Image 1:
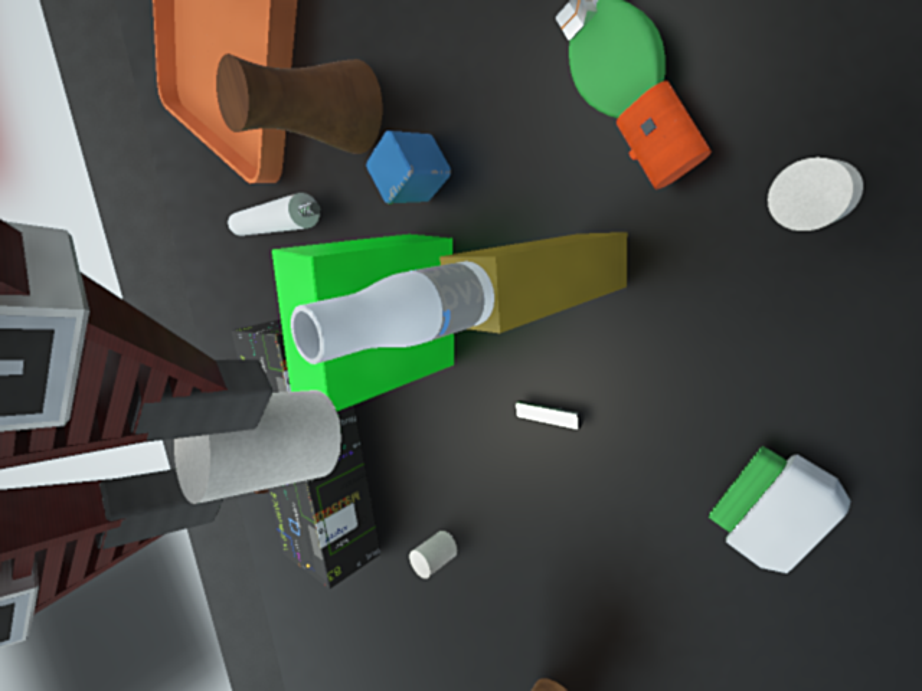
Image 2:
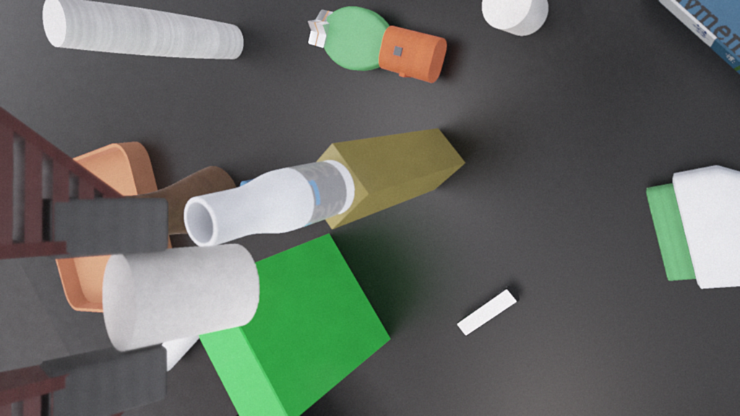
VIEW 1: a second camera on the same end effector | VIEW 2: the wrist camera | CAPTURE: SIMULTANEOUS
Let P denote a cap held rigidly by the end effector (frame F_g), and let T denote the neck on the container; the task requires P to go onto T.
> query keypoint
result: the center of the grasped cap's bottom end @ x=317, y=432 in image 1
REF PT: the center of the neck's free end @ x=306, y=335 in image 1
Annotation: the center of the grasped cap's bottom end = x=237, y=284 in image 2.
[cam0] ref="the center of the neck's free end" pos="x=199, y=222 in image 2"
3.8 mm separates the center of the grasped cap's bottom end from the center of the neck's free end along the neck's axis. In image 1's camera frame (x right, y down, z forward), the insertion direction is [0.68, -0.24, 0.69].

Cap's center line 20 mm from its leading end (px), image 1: x=213, y=447
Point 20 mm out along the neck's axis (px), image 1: x=204, y=361
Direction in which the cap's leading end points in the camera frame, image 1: [0.69, 0.00, 0.73]
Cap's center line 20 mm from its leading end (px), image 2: x=139, y=298
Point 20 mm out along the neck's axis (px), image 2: x=113, y=245
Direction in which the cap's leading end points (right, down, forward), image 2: [0.69, 0.00, 0.73]
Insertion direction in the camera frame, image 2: [0.55, -0.19, 0.81]
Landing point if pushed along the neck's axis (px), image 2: x=251, y=278
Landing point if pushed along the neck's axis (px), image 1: x=334, y=426

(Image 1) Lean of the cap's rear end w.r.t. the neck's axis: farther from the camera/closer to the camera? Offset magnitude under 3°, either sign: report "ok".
Closer

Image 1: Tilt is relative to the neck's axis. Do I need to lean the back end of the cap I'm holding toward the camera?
No.

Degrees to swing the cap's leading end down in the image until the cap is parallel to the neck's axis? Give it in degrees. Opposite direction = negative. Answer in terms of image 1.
-13.8

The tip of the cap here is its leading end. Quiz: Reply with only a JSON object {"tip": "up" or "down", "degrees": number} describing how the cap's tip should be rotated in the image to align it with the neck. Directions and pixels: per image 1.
{"tip": "up", "degrees": 13.8}

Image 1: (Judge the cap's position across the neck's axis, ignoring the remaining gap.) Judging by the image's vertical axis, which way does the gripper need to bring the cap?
Up

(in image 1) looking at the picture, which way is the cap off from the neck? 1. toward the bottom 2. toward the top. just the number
1

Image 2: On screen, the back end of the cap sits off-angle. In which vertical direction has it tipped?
Up

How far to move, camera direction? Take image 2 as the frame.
11.6 mm away from the camera.

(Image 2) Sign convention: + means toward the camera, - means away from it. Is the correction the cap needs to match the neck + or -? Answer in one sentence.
The correction is -.
